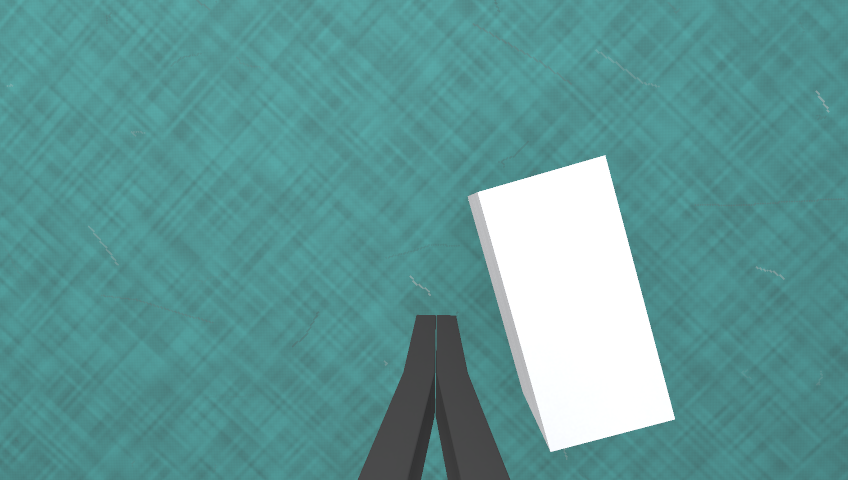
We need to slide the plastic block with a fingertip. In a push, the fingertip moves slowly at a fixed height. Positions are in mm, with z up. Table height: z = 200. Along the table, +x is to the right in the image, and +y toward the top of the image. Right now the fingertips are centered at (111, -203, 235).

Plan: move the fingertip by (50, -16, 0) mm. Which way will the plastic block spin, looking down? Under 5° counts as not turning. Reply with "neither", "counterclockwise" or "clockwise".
counterclockwise
